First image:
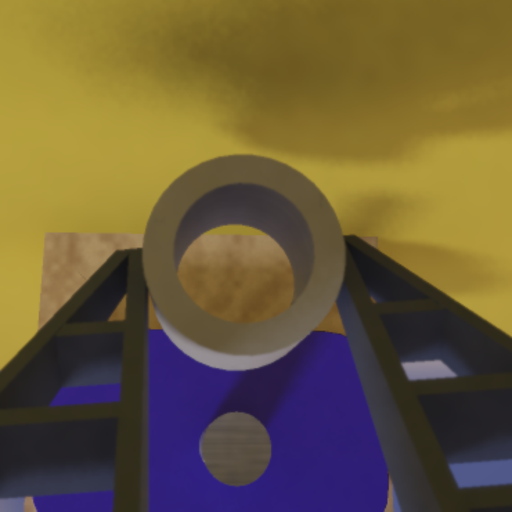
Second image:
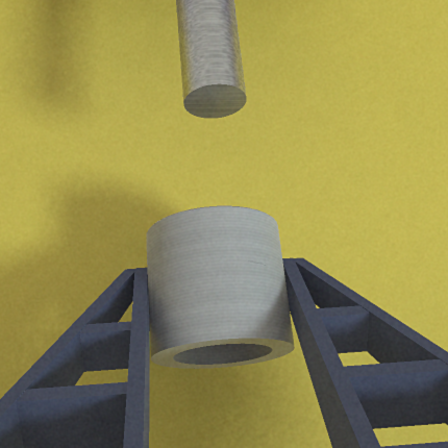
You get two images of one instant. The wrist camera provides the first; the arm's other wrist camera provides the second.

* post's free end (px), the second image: [215, 101]
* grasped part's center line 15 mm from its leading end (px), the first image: [241, 259]
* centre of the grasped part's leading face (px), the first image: [235, 282]
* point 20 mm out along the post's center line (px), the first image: [245, 450]
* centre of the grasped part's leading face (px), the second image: [211, 231]
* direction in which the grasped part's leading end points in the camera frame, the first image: [-0.02, 0.35, 0.94]
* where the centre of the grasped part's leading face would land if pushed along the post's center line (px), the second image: [206, 164]
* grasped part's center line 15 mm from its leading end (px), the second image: [220, 325]
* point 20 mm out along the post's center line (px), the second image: [228, 233]
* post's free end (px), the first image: [236, 448]
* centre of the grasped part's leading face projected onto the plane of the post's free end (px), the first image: [231, 297]
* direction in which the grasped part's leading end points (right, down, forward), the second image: [-0.07, -0.89, 0.45]

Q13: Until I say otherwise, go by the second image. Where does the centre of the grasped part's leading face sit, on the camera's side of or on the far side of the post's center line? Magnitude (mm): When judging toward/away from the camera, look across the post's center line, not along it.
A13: far side, 19 mm

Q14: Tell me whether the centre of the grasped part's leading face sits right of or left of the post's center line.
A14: left

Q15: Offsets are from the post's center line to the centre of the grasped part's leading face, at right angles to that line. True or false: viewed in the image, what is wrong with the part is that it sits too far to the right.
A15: False

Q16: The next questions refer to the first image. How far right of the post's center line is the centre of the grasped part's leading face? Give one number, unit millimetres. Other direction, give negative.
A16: -1

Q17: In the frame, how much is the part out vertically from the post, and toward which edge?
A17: 19 mm, toward the top edge
